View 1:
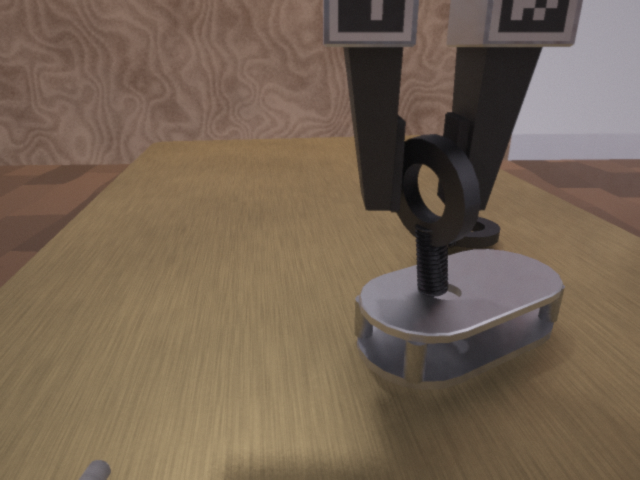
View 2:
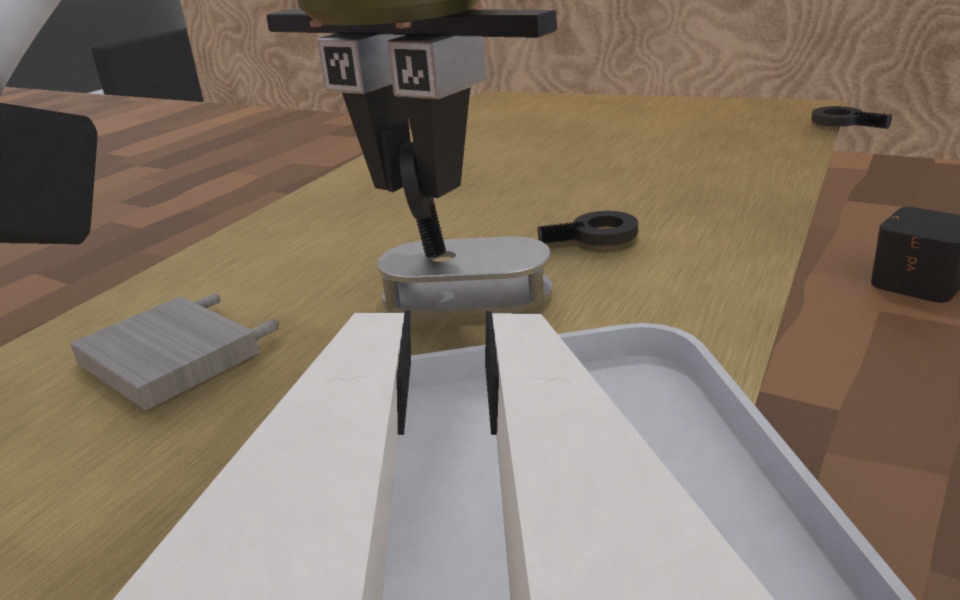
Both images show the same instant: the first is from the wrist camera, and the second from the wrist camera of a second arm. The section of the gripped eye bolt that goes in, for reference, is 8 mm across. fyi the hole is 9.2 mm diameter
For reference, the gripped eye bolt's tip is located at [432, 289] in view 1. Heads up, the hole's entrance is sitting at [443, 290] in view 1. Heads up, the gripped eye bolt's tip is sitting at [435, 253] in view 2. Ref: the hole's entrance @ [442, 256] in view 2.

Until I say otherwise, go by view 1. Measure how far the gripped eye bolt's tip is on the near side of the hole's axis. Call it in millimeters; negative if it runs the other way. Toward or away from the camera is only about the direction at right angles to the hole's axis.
+1.0
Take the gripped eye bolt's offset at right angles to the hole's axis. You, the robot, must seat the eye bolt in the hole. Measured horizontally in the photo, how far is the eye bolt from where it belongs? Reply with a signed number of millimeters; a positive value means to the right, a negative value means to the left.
-2.8 mm
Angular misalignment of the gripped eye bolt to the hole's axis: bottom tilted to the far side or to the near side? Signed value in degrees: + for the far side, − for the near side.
+4.7
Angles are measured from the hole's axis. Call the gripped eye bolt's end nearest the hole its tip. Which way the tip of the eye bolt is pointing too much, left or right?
It points too much to the right.
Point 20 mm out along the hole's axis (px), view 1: [451, 218]
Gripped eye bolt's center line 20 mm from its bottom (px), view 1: [431, 218]
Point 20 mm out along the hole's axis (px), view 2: [436, 202]
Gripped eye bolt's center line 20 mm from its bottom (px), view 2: [422, 200]
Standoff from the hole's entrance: 0.6 mm
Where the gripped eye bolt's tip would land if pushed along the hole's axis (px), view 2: [435, 255]
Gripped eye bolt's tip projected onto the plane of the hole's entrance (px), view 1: [432, 291]
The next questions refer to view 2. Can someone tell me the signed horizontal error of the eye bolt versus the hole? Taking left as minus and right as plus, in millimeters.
-2.4 mm
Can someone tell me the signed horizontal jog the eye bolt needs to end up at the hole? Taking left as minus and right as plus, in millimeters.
+2.4 mm
